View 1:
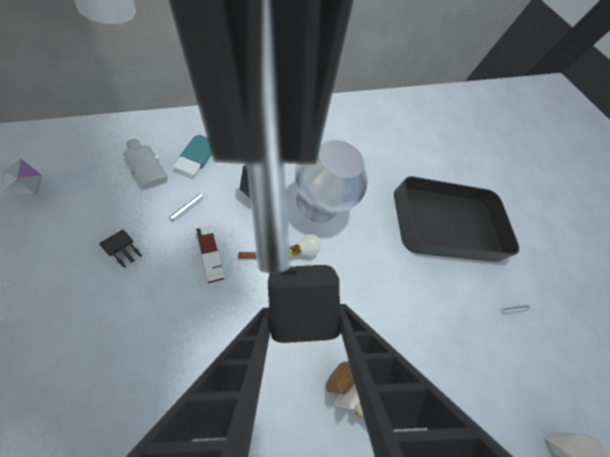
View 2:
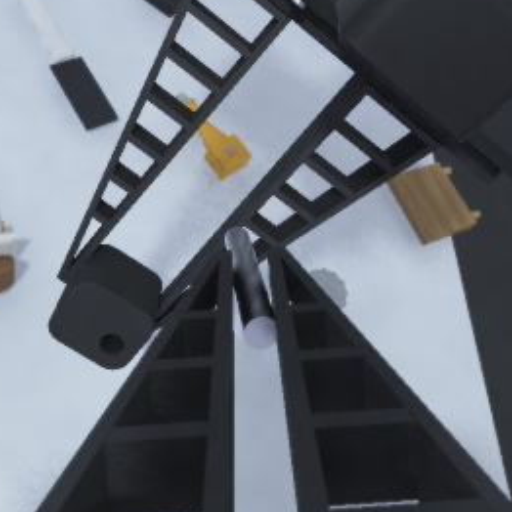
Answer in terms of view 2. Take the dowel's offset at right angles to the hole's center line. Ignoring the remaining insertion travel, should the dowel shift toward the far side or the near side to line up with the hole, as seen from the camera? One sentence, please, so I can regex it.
It should shift toward the far side.
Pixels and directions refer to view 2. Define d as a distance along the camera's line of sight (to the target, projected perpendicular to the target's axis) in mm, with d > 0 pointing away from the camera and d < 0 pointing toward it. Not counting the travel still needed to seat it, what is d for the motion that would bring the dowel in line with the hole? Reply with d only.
53.3
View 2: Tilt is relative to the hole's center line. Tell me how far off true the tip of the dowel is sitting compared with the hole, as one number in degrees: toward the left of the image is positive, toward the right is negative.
4°
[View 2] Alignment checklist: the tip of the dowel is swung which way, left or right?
left
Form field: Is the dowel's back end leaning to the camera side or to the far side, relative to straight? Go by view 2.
The back end leans 7° to the camera side.
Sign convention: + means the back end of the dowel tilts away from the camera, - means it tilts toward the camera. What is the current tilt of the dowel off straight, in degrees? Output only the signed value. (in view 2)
-7
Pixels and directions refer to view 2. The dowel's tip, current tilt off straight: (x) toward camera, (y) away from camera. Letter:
y
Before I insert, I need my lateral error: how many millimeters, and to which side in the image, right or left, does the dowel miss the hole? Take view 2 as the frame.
28.4 mm, right
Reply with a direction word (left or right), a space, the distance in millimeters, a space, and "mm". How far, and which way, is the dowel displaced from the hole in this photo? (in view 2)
right 28.4 mm
